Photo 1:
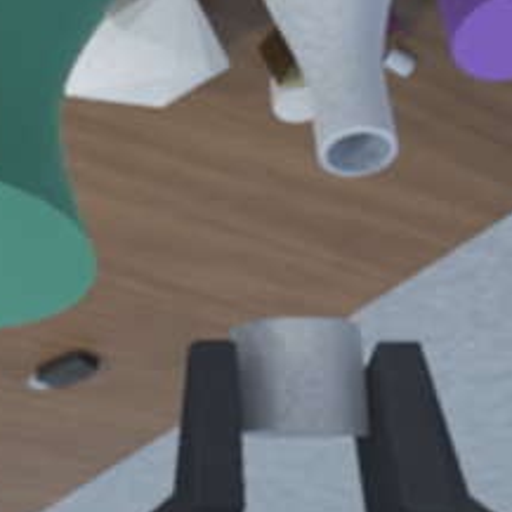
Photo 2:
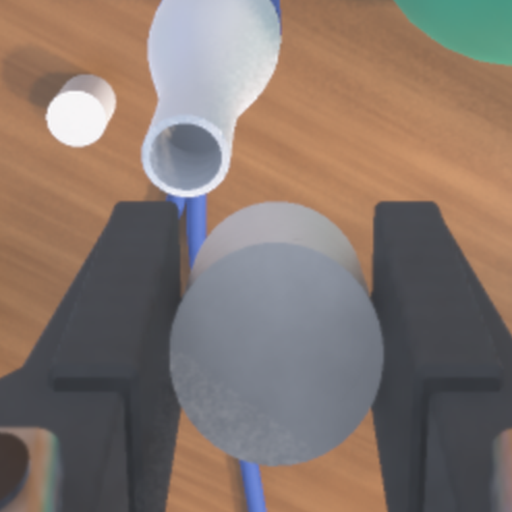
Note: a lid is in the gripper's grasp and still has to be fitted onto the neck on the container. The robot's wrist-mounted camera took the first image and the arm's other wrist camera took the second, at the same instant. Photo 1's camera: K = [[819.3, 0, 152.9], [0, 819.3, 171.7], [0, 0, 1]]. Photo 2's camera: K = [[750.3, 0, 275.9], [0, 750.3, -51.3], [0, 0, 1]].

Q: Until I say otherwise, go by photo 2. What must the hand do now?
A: Tilt the lid's rear end 2 degrees right and 16 degrees to the far side, pivoting on its leading end. Move the lid 12.1 mm left and 2.4 mm to the far side. Then guide it straight on.
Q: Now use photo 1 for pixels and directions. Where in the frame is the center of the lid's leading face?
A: (295, 328)
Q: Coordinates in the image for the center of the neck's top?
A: (358, 153)
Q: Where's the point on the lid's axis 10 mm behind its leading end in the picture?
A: (299, 405)
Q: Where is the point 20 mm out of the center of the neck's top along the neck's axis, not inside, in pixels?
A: (378, 265)
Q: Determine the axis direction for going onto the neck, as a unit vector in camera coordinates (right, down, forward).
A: [0.01, -0.79, 0.61]
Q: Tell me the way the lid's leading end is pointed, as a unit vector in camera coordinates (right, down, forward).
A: [0.00, -0.93, 0.36]
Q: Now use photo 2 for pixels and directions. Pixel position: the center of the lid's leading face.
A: (276, 290)
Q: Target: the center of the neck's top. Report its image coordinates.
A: (185, 157)
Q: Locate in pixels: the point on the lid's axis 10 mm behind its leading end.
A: (276, 334)
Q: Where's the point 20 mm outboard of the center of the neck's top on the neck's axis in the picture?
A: (164, 242)
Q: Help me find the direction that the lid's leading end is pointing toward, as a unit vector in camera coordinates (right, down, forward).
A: [0.00, 0.09, 1.00]
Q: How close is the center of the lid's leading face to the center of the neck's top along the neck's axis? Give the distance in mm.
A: 29.3 mm
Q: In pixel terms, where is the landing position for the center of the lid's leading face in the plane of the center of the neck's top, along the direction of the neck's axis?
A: (276, 151)
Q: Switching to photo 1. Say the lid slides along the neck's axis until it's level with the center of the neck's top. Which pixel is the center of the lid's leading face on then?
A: (277, 156)
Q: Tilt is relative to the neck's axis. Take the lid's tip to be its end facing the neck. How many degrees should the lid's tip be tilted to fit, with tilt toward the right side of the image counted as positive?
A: -3°
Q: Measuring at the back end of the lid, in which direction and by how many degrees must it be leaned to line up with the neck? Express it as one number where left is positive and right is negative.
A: -3°
